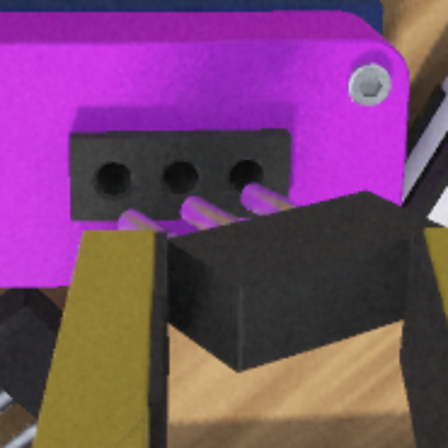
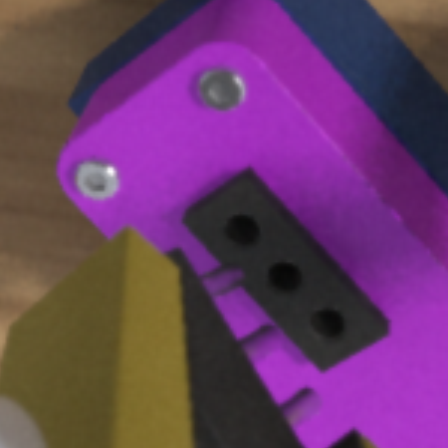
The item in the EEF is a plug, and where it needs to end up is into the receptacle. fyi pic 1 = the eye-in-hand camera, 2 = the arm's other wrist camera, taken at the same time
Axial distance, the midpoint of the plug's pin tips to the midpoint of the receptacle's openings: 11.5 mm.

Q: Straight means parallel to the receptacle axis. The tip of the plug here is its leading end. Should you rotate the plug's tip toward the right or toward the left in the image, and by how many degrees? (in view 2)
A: Toward the left, 18.8°
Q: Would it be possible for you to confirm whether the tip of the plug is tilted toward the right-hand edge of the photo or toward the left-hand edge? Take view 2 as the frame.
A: It is tilted toward the right-hand edge.
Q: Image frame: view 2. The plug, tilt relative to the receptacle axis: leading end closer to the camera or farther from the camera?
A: farther
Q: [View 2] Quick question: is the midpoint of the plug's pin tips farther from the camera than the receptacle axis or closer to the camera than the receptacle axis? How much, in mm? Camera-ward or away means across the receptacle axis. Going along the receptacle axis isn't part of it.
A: farther, 0.4 mm
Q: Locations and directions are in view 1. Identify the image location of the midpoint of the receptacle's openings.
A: x=181, y=179
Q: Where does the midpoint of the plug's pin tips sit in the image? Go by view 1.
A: x=192, y=208
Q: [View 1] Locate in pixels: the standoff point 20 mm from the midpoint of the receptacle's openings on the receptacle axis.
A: x=202, y=241
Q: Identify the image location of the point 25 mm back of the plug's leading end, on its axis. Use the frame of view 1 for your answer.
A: x=330, y=288
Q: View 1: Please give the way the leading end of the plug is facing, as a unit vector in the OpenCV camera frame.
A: [-0.54, -0.16, 0.83]
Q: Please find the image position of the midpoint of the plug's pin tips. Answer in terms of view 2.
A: x=269, y=338
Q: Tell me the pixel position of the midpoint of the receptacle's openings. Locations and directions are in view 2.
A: x=284, y=278
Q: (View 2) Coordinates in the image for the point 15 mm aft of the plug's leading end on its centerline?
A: x=212, y=373
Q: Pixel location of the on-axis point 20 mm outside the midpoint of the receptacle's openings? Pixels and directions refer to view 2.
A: x=261, y=383
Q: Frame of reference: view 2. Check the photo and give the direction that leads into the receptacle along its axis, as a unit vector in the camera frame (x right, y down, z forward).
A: [0.23, -0.41, 0.88]
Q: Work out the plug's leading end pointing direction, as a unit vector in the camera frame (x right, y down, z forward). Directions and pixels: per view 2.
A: [0.49, -0.06, 0.87]
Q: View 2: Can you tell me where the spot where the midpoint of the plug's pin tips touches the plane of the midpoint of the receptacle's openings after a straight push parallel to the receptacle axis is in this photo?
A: x=282, y=280
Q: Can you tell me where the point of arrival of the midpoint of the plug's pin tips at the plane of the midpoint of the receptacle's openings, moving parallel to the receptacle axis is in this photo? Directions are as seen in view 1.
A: x=181, y=175
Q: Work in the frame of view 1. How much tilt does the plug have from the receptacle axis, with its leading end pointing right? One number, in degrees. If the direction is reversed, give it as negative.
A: -23.7
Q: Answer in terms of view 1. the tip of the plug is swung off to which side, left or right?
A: left
